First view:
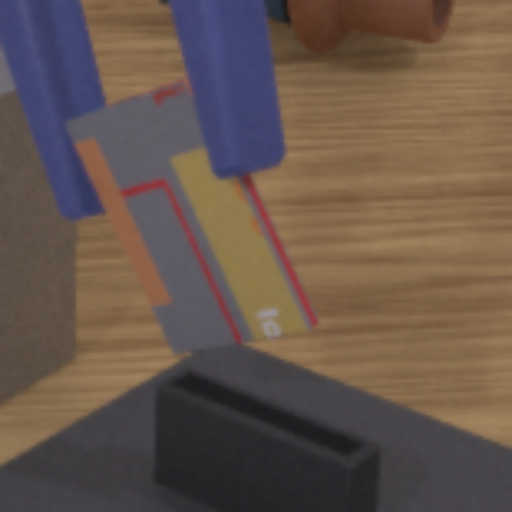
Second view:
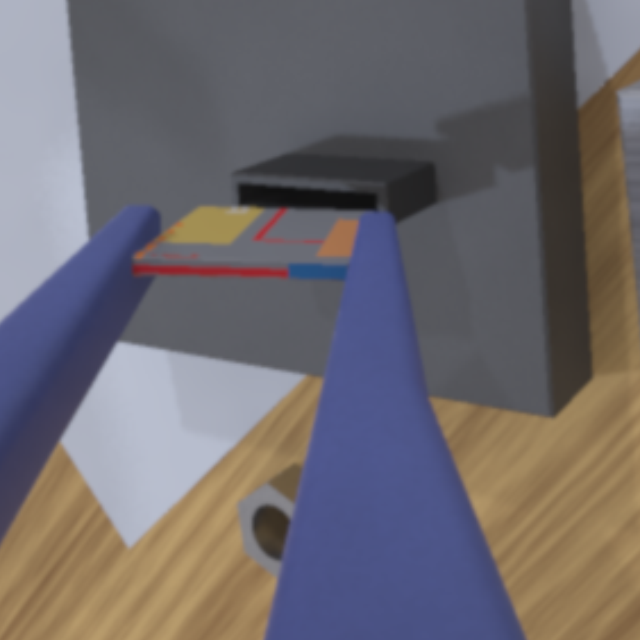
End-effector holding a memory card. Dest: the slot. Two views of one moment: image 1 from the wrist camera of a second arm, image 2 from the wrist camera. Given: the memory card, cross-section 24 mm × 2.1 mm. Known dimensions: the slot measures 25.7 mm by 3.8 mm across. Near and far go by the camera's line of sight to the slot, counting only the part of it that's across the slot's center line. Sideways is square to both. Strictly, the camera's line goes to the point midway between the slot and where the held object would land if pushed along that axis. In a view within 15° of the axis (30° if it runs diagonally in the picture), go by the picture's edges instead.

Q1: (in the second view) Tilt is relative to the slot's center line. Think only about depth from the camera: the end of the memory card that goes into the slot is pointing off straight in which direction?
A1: Away from the camera
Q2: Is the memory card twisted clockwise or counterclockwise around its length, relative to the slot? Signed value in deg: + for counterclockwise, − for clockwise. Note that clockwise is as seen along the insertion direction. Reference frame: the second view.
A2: -4.2
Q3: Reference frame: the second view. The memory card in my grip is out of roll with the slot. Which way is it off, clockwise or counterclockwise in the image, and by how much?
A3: Clockwise, by 4.2°.
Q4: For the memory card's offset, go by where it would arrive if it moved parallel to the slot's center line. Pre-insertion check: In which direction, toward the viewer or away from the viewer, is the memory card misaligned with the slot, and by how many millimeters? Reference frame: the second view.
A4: Toward the viewer, 3.2 mm
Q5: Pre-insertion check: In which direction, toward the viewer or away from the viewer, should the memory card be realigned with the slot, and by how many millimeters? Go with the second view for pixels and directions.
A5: Away from the viewer, 3.2 mm
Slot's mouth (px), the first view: (265, 413)
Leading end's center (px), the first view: (244, 340)
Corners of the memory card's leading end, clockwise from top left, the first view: (174, 355), (185, 348), (320, 323), (309, 331)
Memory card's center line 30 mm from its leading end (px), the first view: (137, 113)
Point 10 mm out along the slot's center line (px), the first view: (268, 338)
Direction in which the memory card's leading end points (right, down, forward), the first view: [0.43, 0.90, 0.05]
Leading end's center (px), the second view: (286, 216)
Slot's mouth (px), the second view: (305, 200)
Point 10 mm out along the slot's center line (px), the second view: (261, 218)
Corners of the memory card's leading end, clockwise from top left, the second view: (200, 206), (373, 211), (372, 226), (199, 221)
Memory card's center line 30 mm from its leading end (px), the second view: (243, 265)
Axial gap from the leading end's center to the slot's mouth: 8.7 mm
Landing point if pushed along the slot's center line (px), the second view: (323, 200)
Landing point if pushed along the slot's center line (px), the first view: (242, 404)
